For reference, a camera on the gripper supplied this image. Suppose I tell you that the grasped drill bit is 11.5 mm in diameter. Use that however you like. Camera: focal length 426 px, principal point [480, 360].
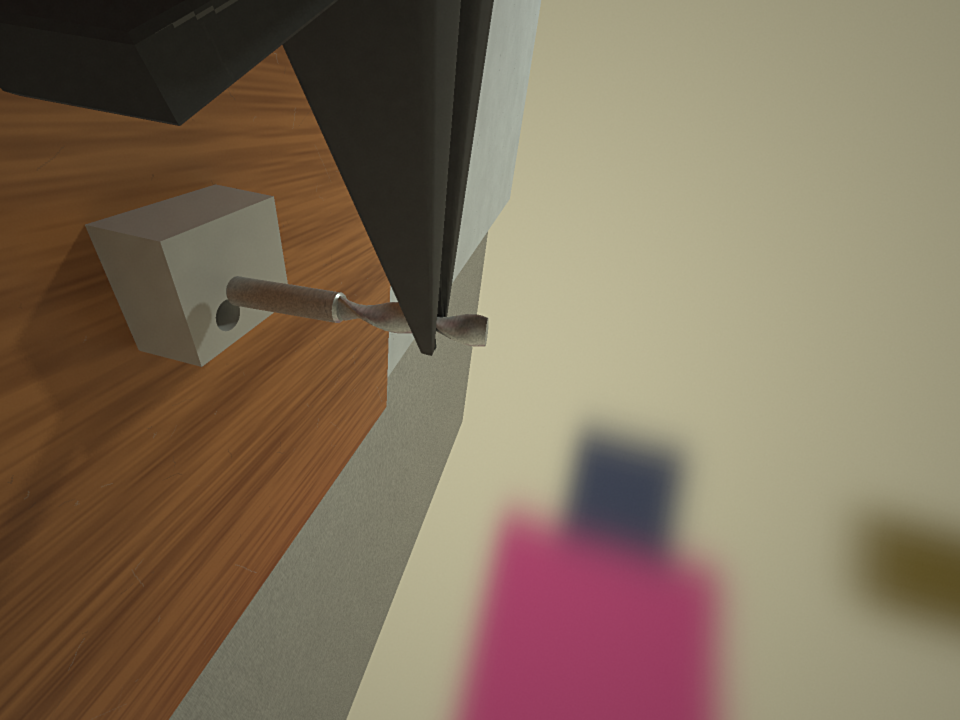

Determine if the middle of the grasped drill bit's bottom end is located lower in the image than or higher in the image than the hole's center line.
higher
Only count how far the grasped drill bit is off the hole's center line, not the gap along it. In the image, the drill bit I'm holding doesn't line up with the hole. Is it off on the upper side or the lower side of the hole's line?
upper
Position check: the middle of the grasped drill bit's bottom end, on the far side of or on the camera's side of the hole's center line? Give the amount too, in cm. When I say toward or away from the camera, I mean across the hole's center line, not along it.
camera's side, 1.1 cm
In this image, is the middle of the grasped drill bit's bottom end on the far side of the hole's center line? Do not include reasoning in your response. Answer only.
no
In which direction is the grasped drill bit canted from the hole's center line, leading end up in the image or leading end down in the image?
down
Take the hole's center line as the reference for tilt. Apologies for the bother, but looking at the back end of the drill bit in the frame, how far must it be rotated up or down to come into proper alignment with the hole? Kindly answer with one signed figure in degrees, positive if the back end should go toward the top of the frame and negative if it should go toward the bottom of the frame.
-3°
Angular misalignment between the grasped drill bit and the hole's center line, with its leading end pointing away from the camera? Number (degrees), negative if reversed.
2
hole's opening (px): [228, 315]
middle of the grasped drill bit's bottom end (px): [234, 290]
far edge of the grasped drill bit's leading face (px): [242, 292]
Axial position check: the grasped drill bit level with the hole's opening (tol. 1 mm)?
no
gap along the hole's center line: 0.8 cm
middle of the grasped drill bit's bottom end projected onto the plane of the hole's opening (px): [215, 286]
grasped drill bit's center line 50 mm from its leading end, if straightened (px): [355, 318]
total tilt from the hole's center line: 4°
